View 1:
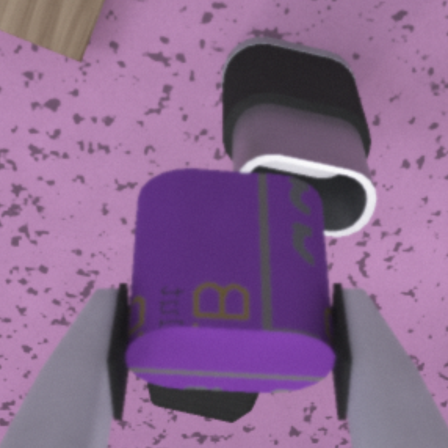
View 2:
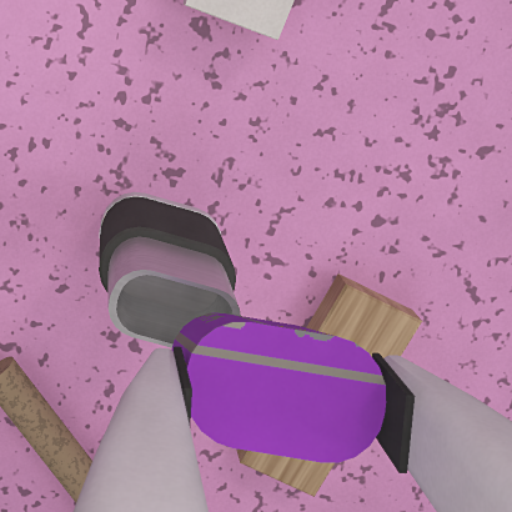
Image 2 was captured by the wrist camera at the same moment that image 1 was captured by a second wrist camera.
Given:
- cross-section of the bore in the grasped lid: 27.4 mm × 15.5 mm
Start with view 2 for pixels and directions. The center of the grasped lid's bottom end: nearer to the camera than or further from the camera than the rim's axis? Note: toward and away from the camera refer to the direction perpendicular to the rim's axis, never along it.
further

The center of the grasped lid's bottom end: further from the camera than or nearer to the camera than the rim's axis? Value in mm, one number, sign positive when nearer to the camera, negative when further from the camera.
-9.7

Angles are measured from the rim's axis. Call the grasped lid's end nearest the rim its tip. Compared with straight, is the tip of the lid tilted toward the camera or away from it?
The tip is tilted 19° away from the camera.

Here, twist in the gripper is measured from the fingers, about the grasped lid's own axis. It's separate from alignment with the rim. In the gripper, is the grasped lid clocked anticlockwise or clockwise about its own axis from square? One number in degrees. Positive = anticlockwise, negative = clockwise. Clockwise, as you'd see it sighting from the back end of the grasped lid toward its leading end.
-7

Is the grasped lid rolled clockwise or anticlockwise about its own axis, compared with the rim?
anticlockwise

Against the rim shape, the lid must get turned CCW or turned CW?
CW

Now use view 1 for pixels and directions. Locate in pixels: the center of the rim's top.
(304, 197)

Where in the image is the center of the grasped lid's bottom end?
(229, 206)

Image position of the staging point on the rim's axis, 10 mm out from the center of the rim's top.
(309, 227)

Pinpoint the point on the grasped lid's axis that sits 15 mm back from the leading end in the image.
(230, 282)

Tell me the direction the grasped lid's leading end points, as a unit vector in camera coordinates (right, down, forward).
[-0.01, -0.79, 0.62]

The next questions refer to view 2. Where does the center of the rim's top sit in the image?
(174, 313)

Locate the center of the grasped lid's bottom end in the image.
(252, 370)

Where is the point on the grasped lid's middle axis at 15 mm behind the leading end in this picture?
(267, 380)

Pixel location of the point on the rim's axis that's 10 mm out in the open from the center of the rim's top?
(178, 334)

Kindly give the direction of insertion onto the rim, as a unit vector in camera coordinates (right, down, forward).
[-0.01, -0.21, 0.98]

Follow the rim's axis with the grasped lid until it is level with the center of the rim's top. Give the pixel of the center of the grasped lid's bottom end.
(242, 342)

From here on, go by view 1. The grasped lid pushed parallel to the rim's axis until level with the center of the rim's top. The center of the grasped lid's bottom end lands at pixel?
(229, 170)
